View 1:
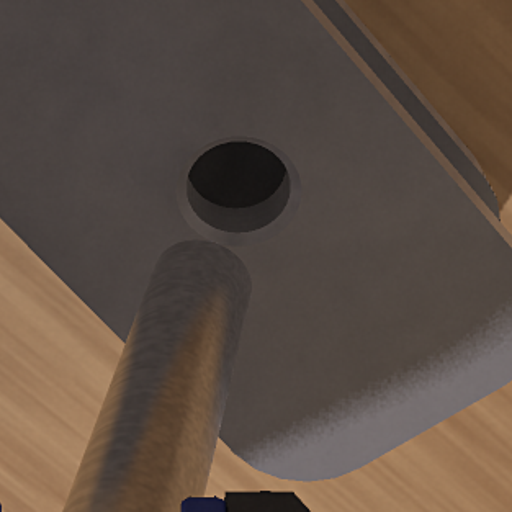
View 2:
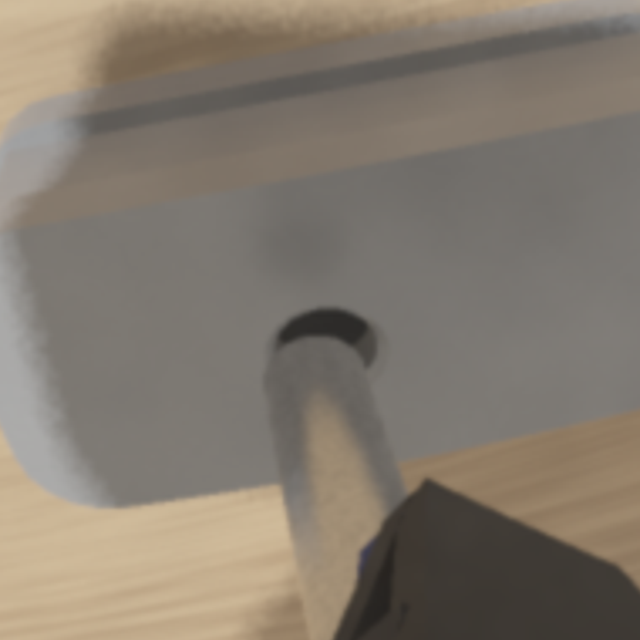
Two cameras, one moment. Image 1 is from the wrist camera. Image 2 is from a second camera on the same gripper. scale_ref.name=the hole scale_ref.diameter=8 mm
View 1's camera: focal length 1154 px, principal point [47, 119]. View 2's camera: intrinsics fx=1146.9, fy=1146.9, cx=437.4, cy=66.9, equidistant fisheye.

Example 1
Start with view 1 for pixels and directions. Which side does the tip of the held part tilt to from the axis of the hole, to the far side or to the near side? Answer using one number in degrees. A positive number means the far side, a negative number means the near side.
-1
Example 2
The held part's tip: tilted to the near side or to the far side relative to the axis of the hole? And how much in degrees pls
Near side, 1°
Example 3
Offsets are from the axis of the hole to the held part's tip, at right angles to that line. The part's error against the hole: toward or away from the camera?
Away
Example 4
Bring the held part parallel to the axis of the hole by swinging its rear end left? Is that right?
No
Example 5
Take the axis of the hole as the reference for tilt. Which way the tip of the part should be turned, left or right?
It should be turned to the left.
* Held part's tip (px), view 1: [201, 282]
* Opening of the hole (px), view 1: [238, 192]
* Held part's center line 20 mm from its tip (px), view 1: [143, 474]
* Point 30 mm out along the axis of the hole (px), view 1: [259, 454]
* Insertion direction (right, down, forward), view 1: [0.11, -0.41, 0.90]
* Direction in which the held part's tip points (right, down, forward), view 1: [0.28, -0.43, 0.86]
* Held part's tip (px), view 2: [314, 381]
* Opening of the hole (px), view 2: [327, 355]
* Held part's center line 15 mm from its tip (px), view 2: [349, 513]
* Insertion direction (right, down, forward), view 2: [-0.16, -0.43, 0.89]
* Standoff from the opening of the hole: 7.7 mm
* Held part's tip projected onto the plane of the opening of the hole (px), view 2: [306, 314]
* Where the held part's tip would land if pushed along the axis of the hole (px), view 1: [200, 229]
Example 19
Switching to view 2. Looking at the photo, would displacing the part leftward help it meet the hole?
No
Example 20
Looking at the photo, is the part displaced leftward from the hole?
Yes
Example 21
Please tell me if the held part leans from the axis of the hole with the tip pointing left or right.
Left
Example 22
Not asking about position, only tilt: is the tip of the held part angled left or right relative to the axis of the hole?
Left
